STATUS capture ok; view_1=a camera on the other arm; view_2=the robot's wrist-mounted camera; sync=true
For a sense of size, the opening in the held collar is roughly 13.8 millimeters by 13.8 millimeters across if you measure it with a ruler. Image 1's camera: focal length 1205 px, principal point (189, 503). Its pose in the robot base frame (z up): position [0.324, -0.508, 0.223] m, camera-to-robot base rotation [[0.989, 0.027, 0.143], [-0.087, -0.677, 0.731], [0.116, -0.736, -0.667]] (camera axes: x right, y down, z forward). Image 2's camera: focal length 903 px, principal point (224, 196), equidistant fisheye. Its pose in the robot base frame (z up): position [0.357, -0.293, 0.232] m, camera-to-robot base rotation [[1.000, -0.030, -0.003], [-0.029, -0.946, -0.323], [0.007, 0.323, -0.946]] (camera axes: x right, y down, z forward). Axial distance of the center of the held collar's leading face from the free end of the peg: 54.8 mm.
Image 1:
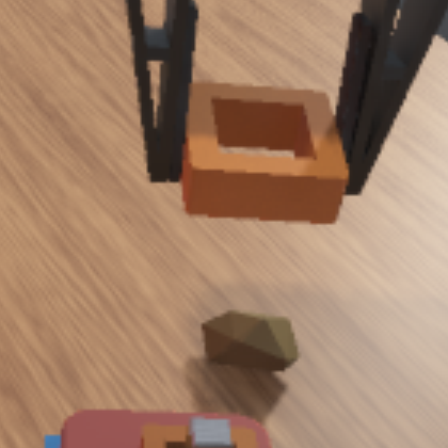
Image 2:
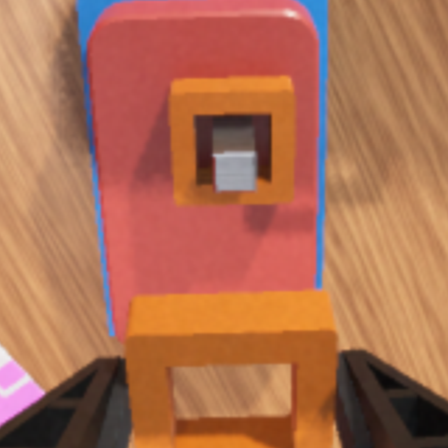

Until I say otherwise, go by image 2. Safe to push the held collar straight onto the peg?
Yes. It's lined up and straight, so push it straight on.
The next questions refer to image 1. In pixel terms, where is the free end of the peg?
(211, 430)
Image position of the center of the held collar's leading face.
(253, 175)
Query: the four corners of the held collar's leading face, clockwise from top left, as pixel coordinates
(174, 127), (316, 137), (337, 226), (184, 216)
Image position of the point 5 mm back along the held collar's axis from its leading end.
(259, 145)
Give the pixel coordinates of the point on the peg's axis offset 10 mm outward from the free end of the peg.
(219, 391)
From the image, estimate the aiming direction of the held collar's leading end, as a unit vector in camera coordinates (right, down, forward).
[-0.13, 0.64, 0.75]
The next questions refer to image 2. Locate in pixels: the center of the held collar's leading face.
(231, 371)
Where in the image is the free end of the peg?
(234, 174)
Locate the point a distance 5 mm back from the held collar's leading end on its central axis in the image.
(232, 398)
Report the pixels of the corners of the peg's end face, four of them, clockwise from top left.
(215, 157), (252, 156), (253, 190), (216, 191)
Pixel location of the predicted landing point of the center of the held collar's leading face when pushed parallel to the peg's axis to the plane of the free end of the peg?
(225, 173)
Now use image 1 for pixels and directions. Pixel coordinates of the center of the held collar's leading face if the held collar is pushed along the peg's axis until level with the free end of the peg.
(203, 430)
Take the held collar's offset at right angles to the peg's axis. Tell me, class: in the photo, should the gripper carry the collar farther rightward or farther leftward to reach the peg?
It should carry it farther rightward.
